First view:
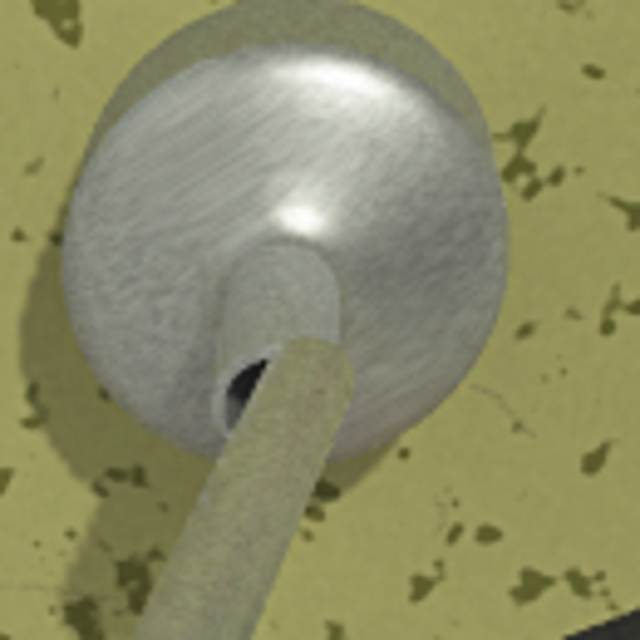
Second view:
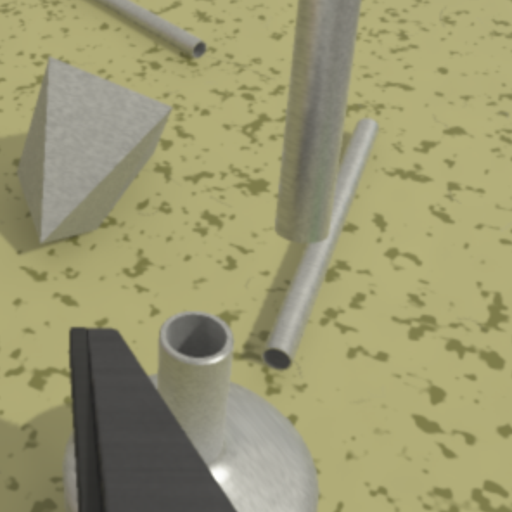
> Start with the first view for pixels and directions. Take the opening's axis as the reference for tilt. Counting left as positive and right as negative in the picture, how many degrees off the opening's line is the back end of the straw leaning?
10°
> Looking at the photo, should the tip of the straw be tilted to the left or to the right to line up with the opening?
To the left.
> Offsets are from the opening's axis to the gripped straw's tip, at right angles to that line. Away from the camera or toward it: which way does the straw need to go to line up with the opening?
away
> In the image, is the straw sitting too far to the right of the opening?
Yes
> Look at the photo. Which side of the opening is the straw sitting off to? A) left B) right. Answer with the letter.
B
